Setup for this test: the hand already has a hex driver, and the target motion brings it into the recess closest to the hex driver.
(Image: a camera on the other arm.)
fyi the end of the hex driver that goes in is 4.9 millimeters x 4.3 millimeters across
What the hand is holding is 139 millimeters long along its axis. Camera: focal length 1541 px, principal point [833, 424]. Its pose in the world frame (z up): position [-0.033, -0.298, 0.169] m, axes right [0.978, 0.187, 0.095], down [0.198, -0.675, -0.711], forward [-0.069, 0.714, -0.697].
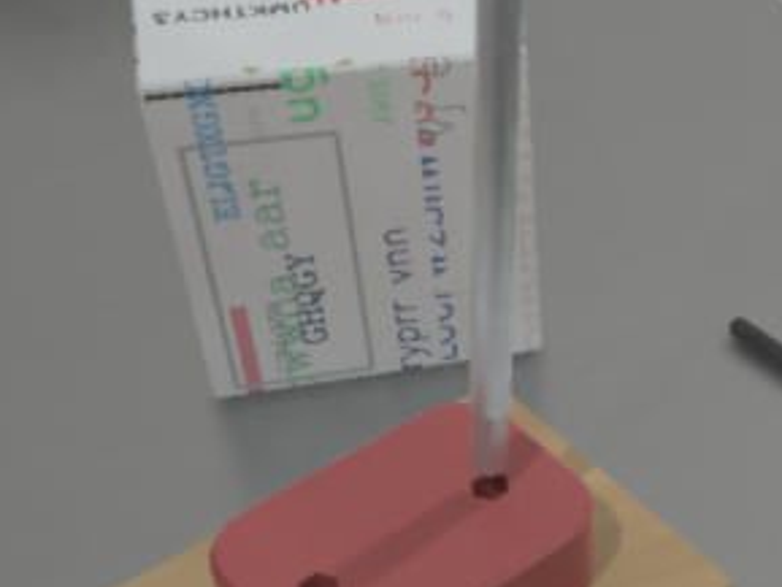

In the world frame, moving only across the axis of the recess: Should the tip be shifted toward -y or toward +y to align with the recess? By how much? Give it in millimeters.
0 mm
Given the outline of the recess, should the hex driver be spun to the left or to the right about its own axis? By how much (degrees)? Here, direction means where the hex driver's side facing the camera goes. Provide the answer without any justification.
0 deg
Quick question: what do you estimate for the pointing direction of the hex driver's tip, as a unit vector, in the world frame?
[-0.05, -0.08, -1.00]
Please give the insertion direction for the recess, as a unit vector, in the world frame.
[0.00, 0.00, -1.00]
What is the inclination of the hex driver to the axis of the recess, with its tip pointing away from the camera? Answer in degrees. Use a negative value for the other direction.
-3
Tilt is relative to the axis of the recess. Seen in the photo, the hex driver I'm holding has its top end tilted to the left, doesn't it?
No
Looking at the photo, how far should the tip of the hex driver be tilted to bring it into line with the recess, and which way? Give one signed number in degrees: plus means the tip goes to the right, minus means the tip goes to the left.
5°
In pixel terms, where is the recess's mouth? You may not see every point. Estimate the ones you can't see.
[489, 485]
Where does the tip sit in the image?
[488, 465]
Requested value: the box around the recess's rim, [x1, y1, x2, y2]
[471, 472, 508, 499]
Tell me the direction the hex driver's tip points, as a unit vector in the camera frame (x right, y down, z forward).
[-0.16, 0.75, 0.64]
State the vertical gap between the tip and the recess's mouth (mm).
4 mm
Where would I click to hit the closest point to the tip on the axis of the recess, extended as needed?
[488, 465]
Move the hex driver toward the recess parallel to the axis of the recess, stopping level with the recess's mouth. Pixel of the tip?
[489, 485]
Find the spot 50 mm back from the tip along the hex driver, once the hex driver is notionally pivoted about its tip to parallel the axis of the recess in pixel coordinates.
[459, 139]
